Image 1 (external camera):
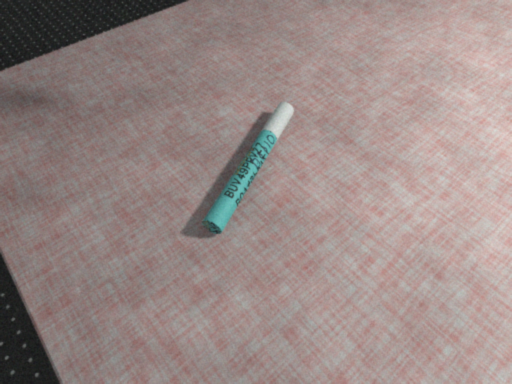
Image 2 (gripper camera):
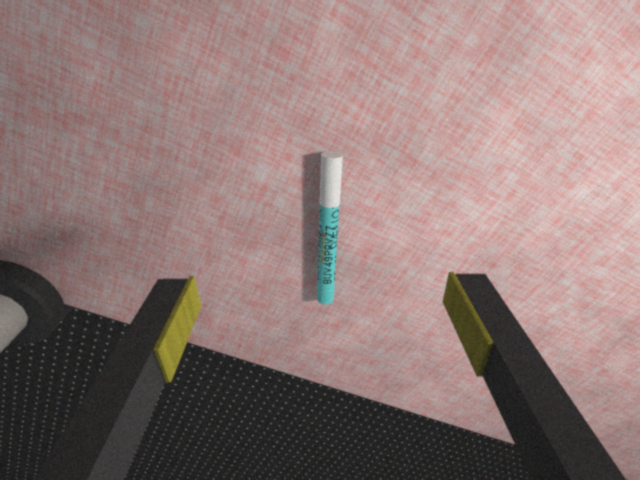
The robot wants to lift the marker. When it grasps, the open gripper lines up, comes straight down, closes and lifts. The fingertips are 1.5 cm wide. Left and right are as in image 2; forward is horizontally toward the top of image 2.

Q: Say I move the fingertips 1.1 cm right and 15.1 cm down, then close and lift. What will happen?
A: It's held firmly, and lifts cleanly.

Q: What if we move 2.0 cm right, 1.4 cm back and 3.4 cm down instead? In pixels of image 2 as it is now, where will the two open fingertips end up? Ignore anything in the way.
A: (262, 268) and (458, 265)

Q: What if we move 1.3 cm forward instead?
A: (192, 264) and (451, 260)
